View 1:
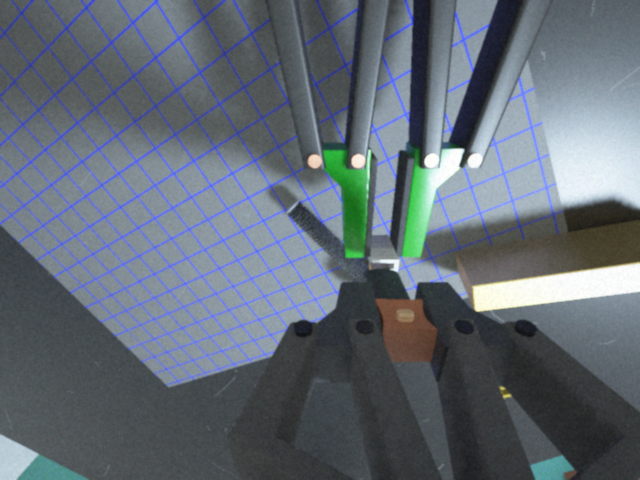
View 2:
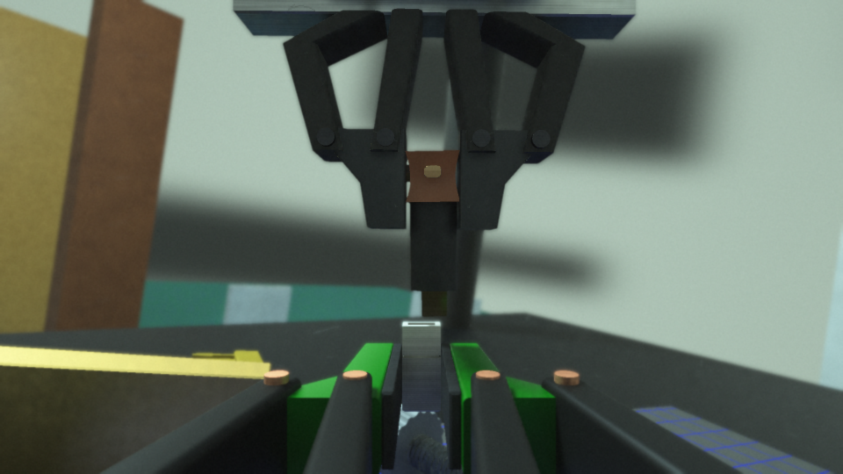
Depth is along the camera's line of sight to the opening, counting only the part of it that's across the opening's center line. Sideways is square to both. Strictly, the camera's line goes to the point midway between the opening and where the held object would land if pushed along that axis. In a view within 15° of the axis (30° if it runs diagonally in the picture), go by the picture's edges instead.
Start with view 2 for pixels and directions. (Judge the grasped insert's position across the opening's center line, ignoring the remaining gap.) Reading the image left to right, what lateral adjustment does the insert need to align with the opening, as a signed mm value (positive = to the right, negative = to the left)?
-4 mm
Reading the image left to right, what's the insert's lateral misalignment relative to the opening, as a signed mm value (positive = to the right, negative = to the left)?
+4 mm
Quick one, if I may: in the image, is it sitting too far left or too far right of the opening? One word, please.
right
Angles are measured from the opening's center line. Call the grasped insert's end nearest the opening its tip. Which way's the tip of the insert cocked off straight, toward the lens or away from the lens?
Away
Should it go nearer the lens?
No
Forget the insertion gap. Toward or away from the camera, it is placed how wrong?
Too much toward the camera
